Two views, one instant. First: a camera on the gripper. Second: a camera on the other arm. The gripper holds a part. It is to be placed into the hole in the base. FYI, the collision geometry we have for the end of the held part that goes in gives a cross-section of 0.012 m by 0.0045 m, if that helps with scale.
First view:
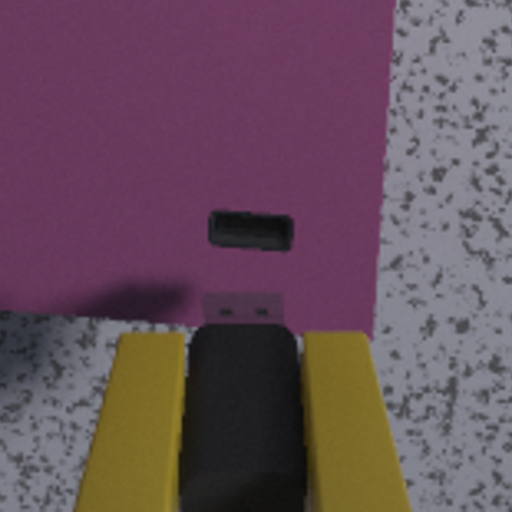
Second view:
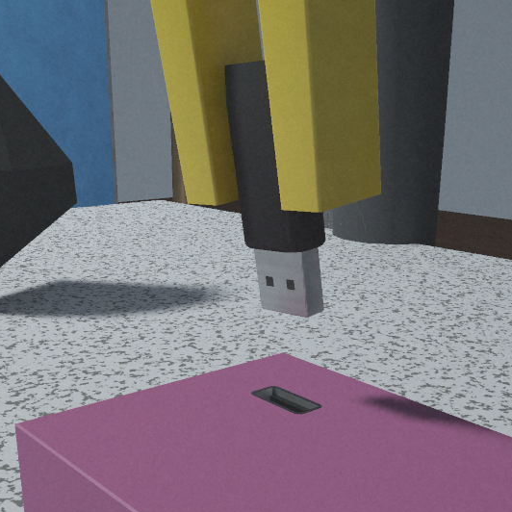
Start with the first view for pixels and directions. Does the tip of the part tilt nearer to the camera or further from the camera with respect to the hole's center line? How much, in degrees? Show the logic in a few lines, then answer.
If it were straight, the part would be seen about 36° from end-on
It's seen about 29° from end-on
Its tail end leans 36 - 29 = 7° nearer to the camera, so its tip points further from the camera
So: 7 degrees further
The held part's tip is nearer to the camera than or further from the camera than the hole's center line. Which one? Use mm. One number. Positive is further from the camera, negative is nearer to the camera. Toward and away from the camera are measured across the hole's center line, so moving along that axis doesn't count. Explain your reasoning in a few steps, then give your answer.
The first view: tip at (243, 305), hole at (250, 230)
The second view: tip at (292, 310), hole at (285, 399)
Let g be the gap along the axis, d the offset away from the first view's camera, and s the offset to the right in the first view
s ≈ 0.1 mm
In the first view it looks 10.4 mm out along the axis: 0.55 g + 0.84 d = 10.4
In the second view it looks 16.3 mm out along the axis: 0.93 g + 0.24 d + 0.29 s = 16.3
Solving: g = 17.2 mm, d = 1.1 mm
So: 1.1
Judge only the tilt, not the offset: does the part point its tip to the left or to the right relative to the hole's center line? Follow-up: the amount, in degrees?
3 degrees left
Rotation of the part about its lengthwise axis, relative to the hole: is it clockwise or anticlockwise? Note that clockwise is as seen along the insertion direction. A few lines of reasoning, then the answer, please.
Across its tip, its midline runs from (204, 305) to (283, 305)
Matched to the hole, that would run from (204, 303) to (283, 307)
So it's rolled about 2° anticlockwise
So: anticlockwise
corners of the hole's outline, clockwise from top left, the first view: (213, 213), (290, 219), (288, 248), (212, 242)
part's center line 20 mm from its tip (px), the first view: (243, 387)
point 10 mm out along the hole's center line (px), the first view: (246, 268)
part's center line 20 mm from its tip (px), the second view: (279, 199)
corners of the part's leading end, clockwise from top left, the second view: (261, 309), (278, 302), (325, 311), (307, 318)
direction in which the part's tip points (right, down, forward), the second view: [0.11, 0.92, 0.37]
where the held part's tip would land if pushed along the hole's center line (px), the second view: (290, 398)
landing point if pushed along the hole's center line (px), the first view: (250, 237)
